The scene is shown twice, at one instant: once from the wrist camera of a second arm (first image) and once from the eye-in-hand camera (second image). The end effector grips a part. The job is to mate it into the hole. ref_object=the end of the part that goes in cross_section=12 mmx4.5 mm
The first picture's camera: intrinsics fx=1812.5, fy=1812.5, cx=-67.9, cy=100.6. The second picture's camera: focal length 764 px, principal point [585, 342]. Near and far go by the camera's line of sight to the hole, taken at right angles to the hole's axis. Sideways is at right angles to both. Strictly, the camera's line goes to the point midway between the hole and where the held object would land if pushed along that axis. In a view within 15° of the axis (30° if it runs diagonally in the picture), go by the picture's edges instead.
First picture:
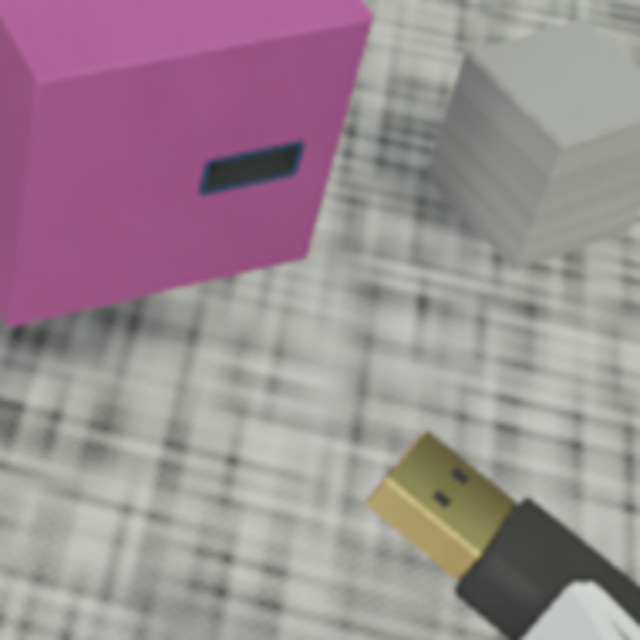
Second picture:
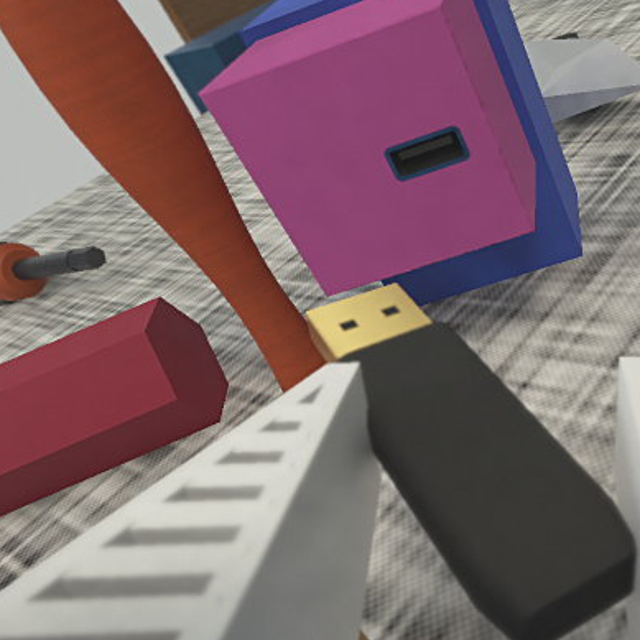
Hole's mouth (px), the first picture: [251, 168]
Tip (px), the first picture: [394, 464]
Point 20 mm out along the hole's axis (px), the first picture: [329, 284]
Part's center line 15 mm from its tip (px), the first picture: [513, 561]
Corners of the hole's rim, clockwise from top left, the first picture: [209, 163], [299, 144], [292, 172], [203, 191]
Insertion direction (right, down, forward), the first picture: [-0.32, -0.64, 0.69]
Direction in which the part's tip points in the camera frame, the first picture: [-0.73, -0.60, 0.31]
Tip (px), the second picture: [354, 310]
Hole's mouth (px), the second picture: [427, 154]
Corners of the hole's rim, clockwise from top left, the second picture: [388, 152], [454, 129], [466, 155], [400, 177]
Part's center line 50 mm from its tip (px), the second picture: [581, 596]
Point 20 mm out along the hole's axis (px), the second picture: [411, 205]
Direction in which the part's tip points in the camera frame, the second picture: [-0.58, -0.51, 0.64]
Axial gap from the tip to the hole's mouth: 44.1 mm
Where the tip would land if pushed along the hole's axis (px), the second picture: [404, 169]
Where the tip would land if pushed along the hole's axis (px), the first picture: [214, 183]
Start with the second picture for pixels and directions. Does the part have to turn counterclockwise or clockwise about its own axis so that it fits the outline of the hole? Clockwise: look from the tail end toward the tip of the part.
Counterclockwise
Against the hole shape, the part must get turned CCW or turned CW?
CCW
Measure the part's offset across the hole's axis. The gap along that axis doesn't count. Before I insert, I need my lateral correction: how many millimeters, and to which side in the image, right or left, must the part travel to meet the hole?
2.8 mm, right
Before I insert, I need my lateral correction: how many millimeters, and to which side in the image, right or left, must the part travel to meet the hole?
2.8 mm, right
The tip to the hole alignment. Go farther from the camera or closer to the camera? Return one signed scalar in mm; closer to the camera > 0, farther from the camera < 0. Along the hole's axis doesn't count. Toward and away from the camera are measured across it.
4.2
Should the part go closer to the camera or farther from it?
Closer
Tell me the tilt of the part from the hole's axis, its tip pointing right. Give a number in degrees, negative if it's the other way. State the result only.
-30.4
